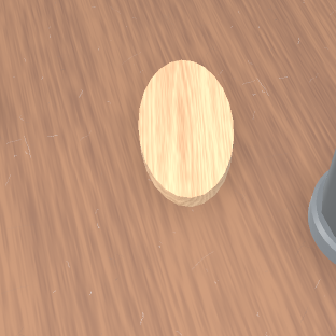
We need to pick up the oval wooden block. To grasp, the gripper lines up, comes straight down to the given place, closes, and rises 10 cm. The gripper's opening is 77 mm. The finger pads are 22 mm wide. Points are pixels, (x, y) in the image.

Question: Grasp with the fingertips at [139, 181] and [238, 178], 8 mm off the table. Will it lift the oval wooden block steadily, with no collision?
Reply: Yes
